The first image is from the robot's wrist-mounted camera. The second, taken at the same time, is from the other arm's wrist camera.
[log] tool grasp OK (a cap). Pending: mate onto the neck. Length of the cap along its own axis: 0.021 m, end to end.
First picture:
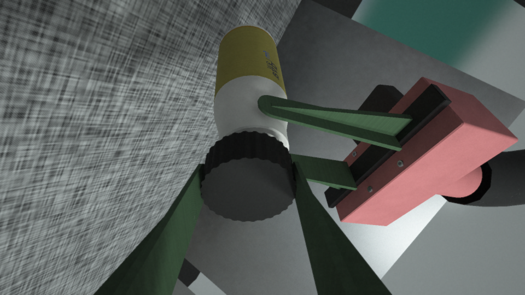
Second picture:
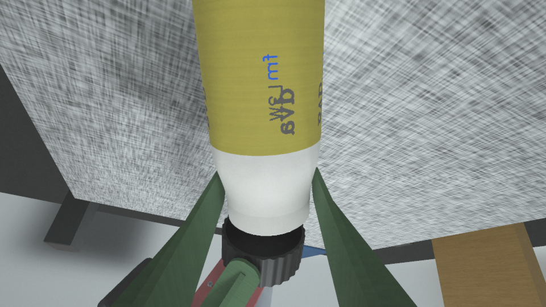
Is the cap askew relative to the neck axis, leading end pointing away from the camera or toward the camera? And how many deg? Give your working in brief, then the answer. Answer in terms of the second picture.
Leading end at [264, 227]
20 mm back along its center line: [261, 252]
If it were straight, that would be at [265, 254]
The difference has a component of 1.7 px away from the camera
At about 1.13 px/mm, that's 1.7 / 1.13 = 1.5 mm
Its back end leans asin(1.5 / 20) = 4° that way, so its leading end points toward the camera
=> toward, 4 degrees
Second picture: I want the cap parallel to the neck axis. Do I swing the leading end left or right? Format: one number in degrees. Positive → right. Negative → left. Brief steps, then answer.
Leading end at [264, 227]
20 mm back along its center line: [261, 252]
If it were straight, that would be at [265, 254]
The difference has a component of 3.8 px left
At about 1.6 px/mm, that's 3.8 / 1.6 = 2.4 mm
Its back end leans asin(2.4 / 20) = 7° that way, so its leading end points right
=> -7
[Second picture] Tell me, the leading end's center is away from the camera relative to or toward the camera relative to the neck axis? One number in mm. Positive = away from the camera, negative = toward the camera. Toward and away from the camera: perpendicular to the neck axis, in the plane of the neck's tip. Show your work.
The second picture: leading end at [264, 227], neck at [269, 210]
The first picture: leading end at [248, 165], neck at [253, 152]
Let g be the gap along the axis, d the offset away from the second picture's camera, and s the offset to the right in the second picture
s ≈ -3.5 mm
In the second picture it looks 9.5 mm out along the axis: 0.84 g - 0.55 d - 0.01 s = 9.5
In the first picture it looks -3.3 mm across the axis (right is positive): -0.9 d - 0.43 s = -3.3
Solving: g = 14.8 mm, d = 5.3 mm
=> +5.3
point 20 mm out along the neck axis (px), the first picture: [255, 178]
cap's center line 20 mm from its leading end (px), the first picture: [249, 192]
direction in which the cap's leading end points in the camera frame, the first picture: [-0.05, -0.64, 0.77]
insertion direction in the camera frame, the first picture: [-0.07, -0.74, 0.67]
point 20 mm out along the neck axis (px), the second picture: [270, 240]
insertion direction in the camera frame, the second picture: [-0.04, -0.93, -0.36]
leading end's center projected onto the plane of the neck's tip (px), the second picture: [262, 206]
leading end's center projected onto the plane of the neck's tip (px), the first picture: [248, 146]
